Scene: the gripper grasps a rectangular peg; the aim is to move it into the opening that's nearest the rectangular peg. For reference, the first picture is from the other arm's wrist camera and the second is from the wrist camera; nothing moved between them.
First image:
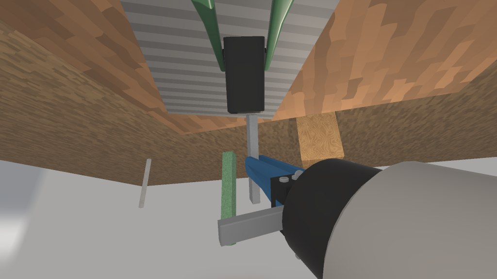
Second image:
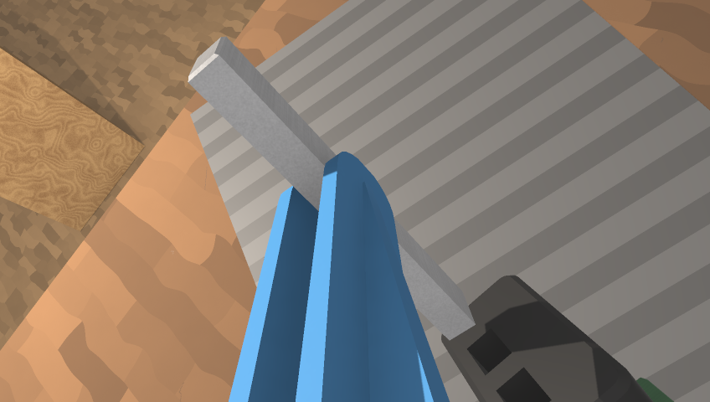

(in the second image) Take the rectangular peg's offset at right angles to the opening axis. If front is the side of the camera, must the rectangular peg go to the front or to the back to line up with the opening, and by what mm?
To the front, 7 mm.
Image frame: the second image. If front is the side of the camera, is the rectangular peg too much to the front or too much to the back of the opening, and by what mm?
Too much to the back, 7 mm.
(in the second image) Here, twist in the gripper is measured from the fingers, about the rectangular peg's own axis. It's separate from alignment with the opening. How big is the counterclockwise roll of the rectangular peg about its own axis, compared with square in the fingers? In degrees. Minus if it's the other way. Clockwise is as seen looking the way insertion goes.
+6
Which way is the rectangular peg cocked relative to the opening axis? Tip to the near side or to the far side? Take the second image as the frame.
far side
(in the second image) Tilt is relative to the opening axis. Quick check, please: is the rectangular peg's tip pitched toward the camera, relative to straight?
No
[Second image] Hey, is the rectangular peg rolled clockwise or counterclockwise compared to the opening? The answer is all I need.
clockwise
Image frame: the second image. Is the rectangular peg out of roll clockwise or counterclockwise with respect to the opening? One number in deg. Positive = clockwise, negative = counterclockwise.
+13
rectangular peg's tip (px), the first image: x=251, y=114
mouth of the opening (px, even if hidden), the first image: x=251, y=106
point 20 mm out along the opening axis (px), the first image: x=251, y=126
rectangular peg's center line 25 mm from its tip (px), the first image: x=252, y=139
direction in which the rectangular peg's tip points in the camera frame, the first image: [-0.04, -0.99, -0.14]
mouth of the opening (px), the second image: x=488, y=350
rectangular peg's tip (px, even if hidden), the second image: x=457, y=316
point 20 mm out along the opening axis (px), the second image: x=441, y=299
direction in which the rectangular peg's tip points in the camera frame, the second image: [0.62, 0.65, 0.44]
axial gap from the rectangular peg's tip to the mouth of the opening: 9 mm
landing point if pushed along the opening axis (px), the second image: x=478, y=339
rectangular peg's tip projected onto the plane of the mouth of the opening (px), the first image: x=251, y=105
